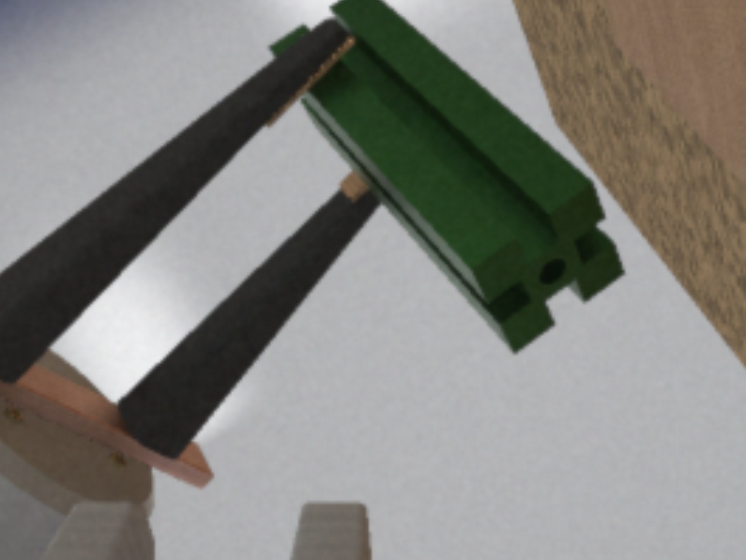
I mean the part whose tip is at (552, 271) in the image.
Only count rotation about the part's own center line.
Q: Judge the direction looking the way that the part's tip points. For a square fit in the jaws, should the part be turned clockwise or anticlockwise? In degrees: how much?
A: Clockwise, 13 degrees
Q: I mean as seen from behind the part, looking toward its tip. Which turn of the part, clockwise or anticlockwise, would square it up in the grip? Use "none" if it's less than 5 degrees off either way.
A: Clockwise
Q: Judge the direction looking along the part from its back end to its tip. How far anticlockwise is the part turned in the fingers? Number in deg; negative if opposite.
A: 13
